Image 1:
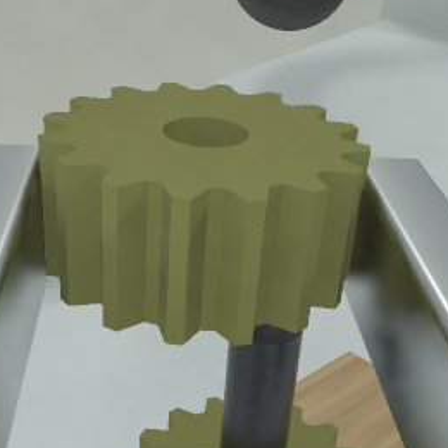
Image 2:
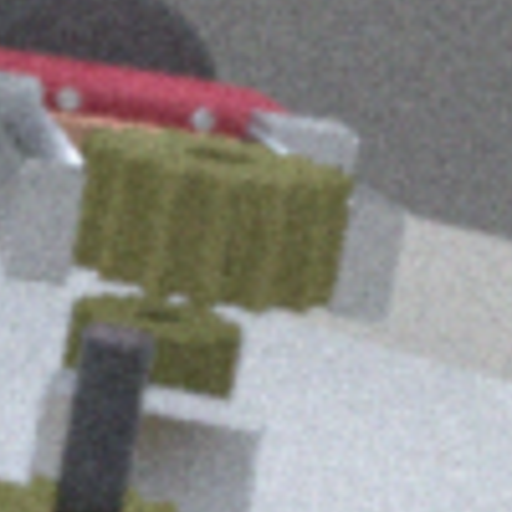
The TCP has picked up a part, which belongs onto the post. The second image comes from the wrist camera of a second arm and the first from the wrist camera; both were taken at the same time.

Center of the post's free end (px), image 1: (267, 322)
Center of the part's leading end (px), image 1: (197, 259)
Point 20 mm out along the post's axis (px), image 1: (277, 228)
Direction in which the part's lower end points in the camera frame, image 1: [-0.07, 0.86, 0.50]
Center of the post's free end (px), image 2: (119, 334)
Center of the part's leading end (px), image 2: (199, 274)
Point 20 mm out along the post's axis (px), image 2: (137, 234)
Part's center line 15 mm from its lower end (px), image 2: (213, 200)
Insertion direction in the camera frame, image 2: [-0.18, 0.98, 0.12]
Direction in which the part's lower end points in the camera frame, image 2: [-0.18, 0.98, 0.12]
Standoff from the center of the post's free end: 14 mm
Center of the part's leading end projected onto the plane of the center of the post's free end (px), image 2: (187, 341)
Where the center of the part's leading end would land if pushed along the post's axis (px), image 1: (194, 322)
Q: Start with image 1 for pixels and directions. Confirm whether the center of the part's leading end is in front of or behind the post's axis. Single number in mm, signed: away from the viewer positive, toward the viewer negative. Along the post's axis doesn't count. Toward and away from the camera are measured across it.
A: -2
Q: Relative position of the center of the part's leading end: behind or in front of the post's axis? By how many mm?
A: 2 mm in front
